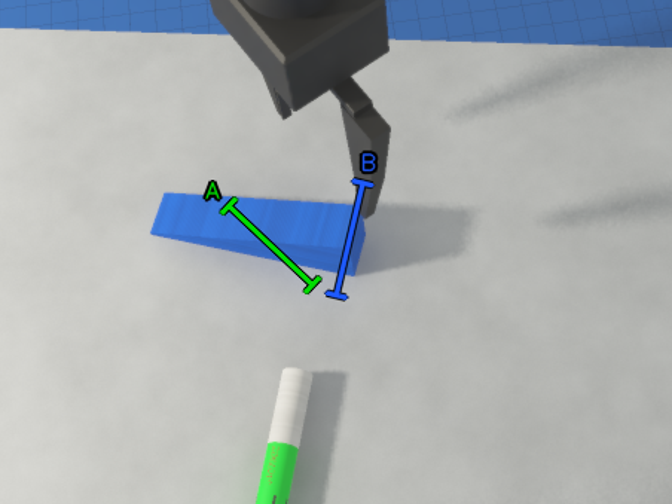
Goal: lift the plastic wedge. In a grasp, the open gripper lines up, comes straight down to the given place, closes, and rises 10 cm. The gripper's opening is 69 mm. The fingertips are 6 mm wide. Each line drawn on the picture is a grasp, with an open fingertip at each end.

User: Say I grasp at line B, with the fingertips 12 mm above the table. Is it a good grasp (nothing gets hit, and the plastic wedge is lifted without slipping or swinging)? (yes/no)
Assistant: yes
